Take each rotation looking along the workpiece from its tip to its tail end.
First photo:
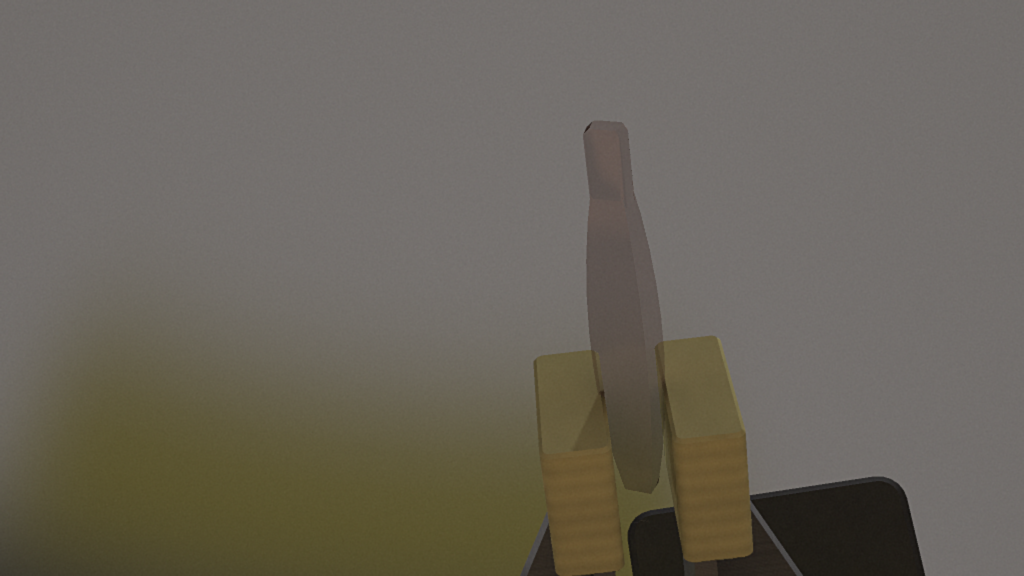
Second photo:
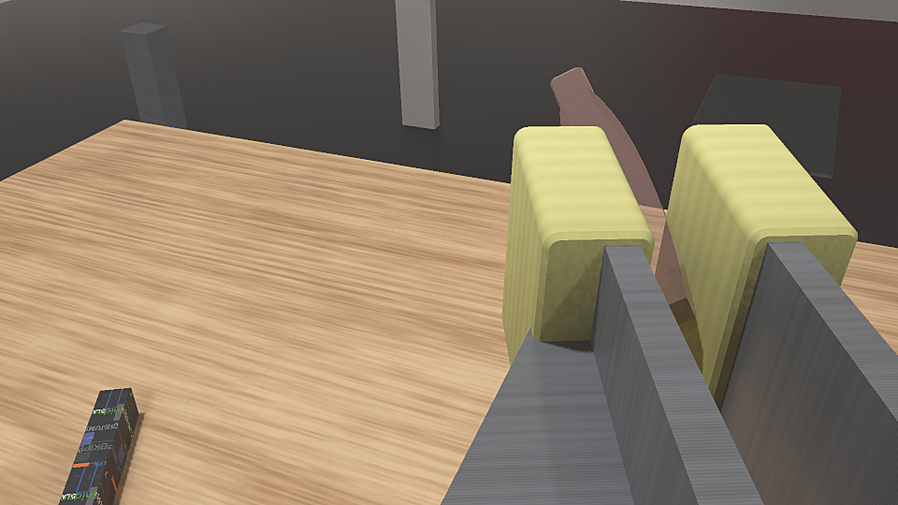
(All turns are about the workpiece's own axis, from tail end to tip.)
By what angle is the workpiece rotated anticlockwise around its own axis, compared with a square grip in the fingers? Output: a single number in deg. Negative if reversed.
-28
